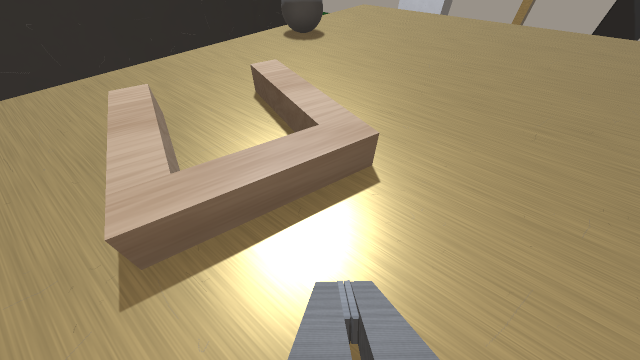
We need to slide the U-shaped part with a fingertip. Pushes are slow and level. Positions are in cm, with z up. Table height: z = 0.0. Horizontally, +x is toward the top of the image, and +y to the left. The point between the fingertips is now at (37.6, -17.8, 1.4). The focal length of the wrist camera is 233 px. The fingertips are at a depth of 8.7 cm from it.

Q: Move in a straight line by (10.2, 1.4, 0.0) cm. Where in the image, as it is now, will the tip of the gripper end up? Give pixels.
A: (312, 134)

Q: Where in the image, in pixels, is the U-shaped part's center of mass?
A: (239, 135)

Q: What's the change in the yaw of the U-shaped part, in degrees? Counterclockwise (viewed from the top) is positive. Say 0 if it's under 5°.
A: 18
